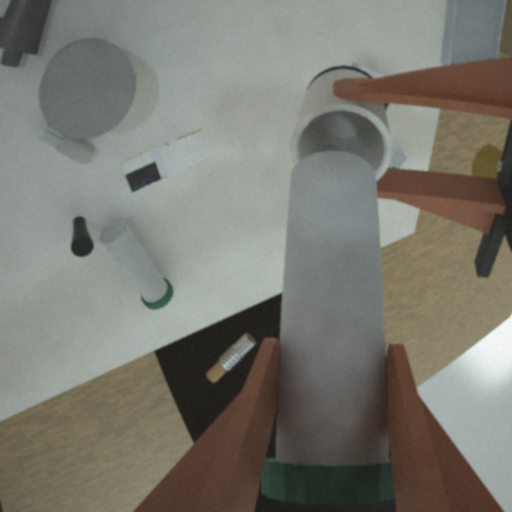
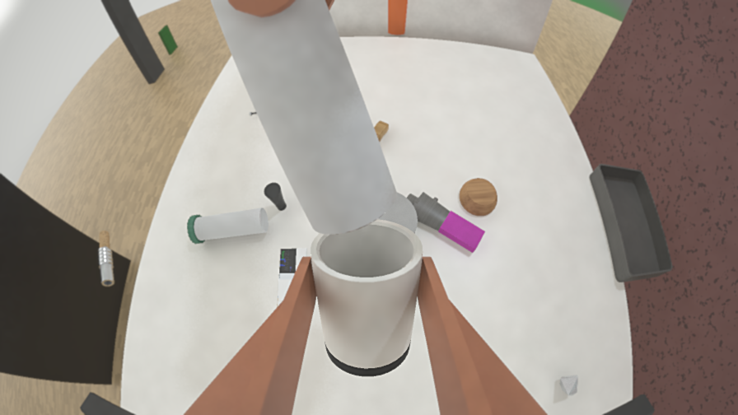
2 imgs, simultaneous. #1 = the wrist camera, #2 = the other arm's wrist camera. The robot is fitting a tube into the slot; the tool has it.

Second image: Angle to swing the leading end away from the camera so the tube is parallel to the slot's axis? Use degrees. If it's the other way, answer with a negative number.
-1

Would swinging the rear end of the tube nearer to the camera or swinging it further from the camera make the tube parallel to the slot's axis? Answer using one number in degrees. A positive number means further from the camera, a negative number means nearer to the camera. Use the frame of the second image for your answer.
1

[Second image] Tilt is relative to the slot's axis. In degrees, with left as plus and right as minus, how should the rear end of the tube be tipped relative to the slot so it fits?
-19°

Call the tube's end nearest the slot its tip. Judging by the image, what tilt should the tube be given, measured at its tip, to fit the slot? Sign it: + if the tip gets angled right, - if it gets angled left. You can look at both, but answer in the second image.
-19°

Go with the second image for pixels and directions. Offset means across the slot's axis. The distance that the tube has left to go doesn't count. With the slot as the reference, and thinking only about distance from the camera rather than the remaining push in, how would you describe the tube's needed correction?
Closer to the camera
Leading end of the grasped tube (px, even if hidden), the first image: (333, 177)
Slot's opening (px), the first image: (341, 151)
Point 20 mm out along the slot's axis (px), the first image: (339, 183)
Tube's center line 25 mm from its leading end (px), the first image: (332, 247)
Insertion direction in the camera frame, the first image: [0.04, -0.72, 0.69]
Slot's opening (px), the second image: (366, 245)
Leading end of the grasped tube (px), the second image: (354, 209)
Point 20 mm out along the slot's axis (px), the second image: (365, 183)
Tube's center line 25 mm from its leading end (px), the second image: (320, 129)
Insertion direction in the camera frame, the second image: [0.00, 0.90, 0.44]
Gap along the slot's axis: 11 mm
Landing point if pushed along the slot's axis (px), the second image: (355, 241)
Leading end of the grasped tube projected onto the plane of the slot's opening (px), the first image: (334, 160)

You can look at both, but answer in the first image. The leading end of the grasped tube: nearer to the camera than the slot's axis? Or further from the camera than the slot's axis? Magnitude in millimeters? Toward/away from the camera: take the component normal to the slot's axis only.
4 mm further

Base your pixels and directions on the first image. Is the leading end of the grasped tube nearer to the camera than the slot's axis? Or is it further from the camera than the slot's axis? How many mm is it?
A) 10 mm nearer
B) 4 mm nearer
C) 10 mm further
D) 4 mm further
D

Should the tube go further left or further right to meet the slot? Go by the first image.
right

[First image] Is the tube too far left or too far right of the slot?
left

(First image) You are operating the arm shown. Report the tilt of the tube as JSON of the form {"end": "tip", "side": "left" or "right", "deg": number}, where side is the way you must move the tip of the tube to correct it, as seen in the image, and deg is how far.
{"end": "tip", "side": "right", "deg": 3}

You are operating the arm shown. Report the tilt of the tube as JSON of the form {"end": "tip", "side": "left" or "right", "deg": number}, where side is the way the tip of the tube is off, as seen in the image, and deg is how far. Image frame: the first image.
{"end": "tip", "side": "left", "deg": 3}
